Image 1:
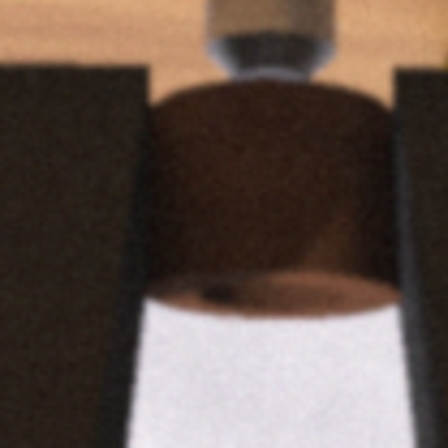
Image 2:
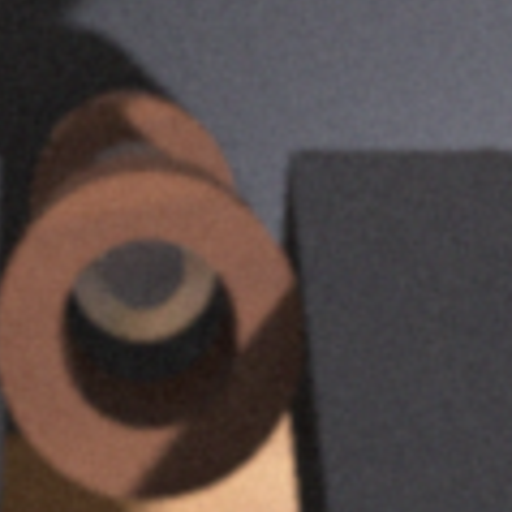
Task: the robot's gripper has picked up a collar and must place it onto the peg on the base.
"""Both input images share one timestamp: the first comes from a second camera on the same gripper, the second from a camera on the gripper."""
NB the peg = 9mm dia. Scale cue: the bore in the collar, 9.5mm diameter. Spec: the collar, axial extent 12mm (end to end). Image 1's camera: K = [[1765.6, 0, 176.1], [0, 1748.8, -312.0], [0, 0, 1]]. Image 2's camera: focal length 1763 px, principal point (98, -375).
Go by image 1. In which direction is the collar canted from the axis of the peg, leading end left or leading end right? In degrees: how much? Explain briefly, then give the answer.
Leading end at (271, 112)
10 mm back along its center line: (271, 267)
If it were straight, that would be at (271, 267)
The difference has a component of 0.0 px left
At about 15.8 px/mm, that's 0.0 / 15.8 = 0.0 mm
Its rear end leans asin(0.0 / 10) = 0° that way
So: 0°
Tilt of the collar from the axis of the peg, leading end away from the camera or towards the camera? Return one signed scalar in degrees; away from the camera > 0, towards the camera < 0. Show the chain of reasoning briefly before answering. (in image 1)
If it were straight, the collar would be seen about 74° from end-on
It's seen about 74° from end-on
Its rear end leans 74 - 74 = 0°
So: 0
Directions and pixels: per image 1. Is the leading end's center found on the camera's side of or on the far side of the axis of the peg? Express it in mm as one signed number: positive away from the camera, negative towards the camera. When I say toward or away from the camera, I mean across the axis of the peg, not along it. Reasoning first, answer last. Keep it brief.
Leading end at (271, 112), peg at (271, 80)
Gap along the axis ≈ 2.6 mm
Pushed straight on, it lands at (271, 74)
Its miss has a component of 5.9 px towards the camera
Scale that way ≈ 4.42 px/mm
Offset = 5.9 / 4.42 = 1.3 mm
So: -1.3
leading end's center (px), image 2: (143, 296)
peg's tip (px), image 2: (143, 266)
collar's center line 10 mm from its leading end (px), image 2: (148, 327)
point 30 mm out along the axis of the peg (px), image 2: (159, 366)
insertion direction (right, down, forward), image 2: [0.00, 0.21, 0.98]
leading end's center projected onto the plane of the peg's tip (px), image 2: (142, 289)
